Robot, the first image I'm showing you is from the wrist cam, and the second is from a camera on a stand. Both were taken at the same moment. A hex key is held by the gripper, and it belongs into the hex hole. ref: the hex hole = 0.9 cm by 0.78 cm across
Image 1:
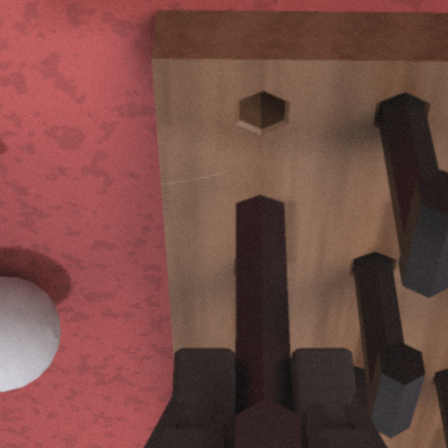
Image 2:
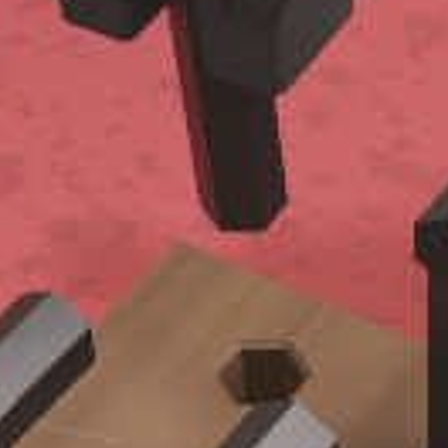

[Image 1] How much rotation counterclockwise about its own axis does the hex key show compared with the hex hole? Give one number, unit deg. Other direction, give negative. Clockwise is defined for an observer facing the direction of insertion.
+0.6
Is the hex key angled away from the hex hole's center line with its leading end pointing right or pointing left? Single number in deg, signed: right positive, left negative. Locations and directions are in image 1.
+0.1
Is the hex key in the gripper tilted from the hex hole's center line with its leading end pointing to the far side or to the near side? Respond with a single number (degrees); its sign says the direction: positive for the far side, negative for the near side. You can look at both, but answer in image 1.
-5.4
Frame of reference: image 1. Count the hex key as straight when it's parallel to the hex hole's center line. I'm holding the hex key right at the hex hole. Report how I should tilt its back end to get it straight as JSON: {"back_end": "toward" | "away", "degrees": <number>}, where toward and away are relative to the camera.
{"back_end": "toward", "degrees": 5.4}
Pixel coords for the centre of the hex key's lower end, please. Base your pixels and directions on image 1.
(259,208)
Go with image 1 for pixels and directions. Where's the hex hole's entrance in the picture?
(262,113)
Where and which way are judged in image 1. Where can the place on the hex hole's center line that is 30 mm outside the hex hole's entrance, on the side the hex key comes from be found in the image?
(265,253)
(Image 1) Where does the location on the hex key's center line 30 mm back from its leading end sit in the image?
(263,396)
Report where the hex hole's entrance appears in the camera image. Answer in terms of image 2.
(261,372)
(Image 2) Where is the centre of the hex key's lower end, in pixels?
(244,207)
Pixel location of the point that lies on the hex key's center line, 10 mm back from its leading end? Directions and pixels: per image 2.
(233,132)
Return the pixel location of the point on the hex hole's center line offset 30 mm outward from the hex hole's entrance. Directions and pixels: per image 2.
(245,142)
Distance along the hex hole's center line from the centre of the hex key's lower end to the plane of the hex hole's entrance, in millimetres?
21.5 mm
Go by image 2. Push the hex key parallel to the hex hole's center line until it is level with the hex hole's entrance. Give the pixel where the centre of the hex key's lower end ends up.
(255,368)
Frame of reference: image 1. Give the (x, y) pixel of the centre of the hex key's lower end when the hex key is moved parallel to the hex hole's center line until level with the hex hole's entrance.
(257,112)
